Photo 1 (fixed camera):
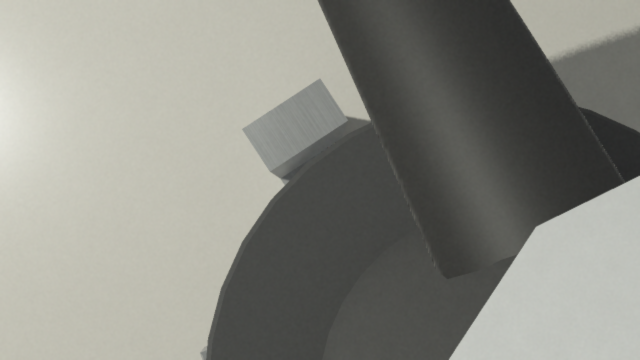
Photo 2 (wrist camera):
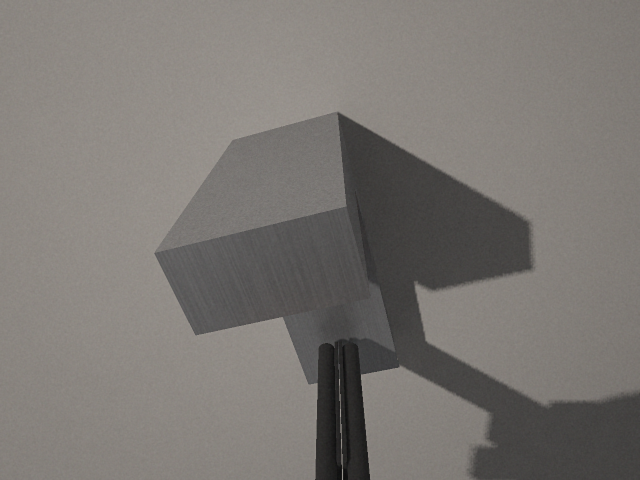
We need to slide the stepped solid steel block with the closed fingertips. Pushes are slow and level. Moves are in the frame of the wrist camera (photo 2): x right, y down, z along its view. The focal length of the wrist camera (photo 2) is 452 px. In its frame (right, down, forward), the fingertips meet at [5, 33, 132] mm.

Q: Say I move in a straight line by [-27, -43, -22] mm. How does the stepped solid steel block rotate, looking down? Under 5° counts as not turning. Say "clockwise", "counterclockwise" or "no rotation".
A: clockwise
